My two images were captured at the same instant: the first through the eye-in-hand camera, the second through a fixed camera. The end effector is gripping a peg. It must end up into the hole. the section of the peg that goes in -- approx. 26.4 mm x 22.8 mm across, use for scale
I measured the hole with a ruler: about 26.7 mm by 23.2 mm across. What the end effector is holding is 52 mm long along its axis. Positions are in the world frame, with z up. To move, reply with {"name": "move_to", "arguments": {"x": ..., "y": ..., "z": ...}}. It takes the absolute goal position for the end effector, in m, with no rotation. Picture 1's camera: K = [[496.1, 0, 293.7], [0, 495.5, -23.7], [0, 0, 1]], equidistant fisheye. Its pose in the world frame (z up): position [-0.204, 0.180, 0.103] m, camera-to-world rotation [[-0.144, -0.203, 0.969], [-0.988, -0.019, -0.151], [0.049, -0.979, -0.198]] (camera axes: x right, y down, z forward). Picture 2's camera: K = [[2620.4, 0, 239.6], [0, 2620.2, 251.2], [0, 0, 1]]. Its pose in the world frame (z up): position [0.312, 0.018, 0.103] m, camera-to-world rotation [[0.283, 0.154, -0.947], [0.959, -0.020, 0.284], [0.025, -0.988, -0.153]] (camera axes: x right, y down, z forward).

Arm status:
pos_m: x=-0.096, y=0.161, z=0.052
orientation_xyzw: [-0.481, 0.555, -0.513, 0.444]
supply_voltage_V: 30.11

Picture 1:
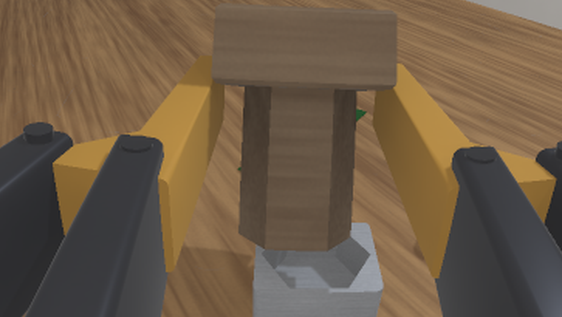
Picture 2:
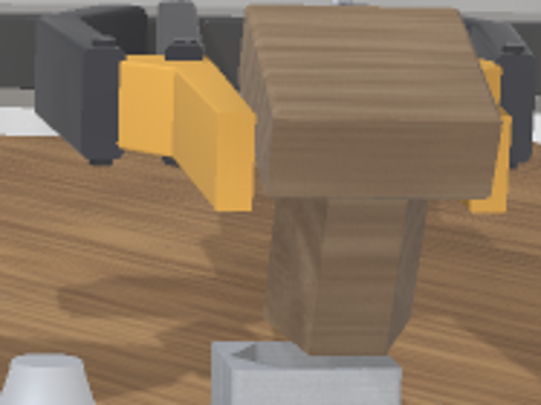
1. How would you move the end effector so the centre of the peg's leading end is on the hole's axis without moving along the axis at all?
{"name": "move_to", "arguments": {"x": -0.096, "y": 0.155, "z": 0.052}}
